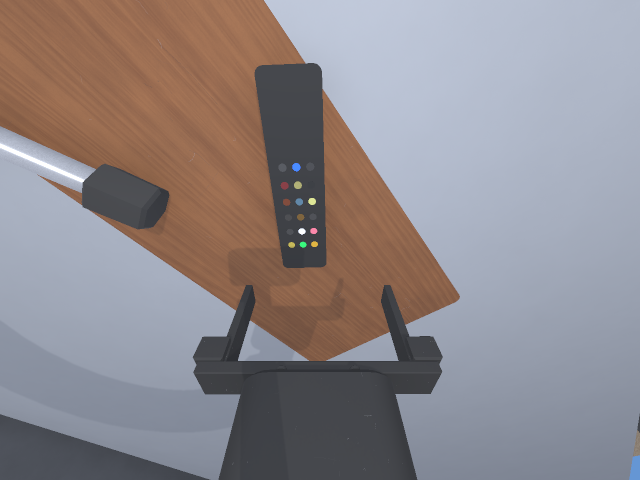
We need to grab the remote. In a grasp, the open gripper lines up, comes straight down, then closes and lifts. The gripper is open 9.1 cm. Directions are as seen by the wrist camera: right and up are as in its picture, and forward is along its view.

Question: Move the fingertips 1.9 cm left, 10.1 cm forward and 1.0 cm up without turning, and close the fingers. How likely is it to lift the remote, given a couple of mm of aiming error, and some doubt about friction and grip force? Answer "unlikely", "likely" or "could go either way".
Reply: could go either way
